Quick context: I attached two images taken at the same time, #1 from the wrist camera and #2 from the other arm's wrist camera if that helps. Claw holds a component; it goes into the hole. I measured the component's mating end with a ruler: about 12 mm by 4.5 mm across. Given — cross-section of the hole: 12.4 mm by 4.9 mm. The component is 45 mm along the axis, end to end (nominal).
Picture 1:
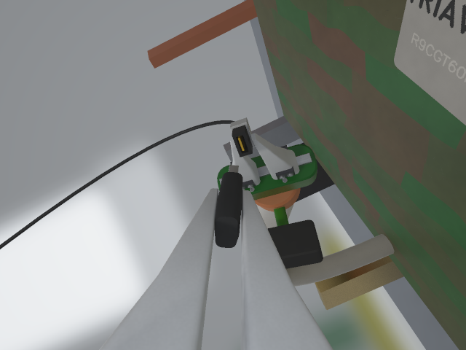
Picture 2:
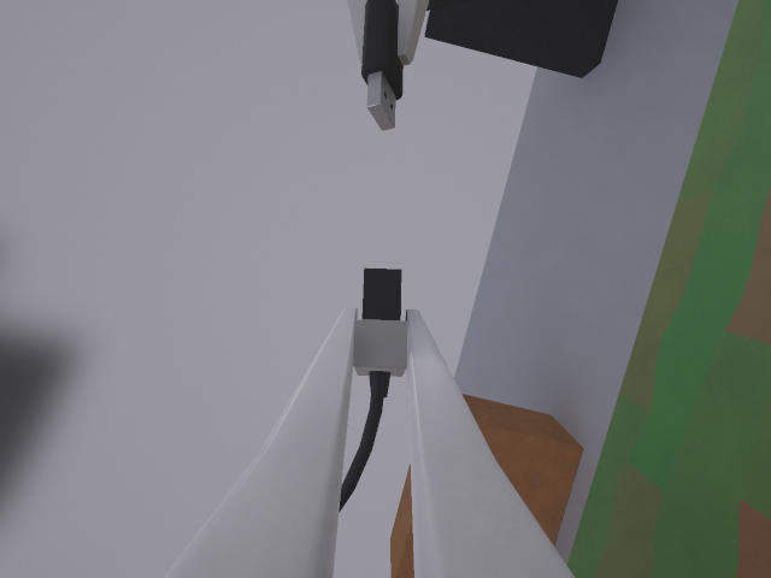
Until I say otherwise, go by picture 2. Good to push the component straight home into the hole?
Not yet. Tilt the component's tail end 2.2 degrees closer to the camera, pivoting on its leading end. Twist it 22.8 degrees counterclockwise, as seen from its tail end. Shift the component 2 mm right and 5 mm closer to the camera. Then push it straight in.
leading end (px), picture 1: (233, 176)
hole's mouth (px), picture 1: (242, 144)
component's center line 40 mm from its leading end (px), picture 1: (227, 224)
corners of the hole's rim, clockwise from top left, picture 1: (235, 137), (242, 135), (248, 151), (241, 153)
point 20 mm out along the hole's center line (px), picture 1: (241, 157)
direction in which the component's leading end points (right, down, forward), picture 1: [0.06, -0.44, 0.90]
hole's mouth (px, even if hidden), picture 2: (382, 278)
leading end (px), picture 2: (381, 118)
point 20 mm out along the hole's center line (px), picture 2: (384, 208)
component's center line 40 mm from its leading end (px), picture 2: (385, 16)
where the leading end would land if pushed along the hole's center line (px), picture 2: (375, 284)
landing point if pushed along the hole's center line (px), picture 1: (237, 138)
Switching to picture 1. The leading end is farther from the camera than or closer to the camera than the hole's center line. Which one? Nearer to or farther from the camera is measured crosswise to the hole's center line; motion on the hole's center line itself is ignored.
closer
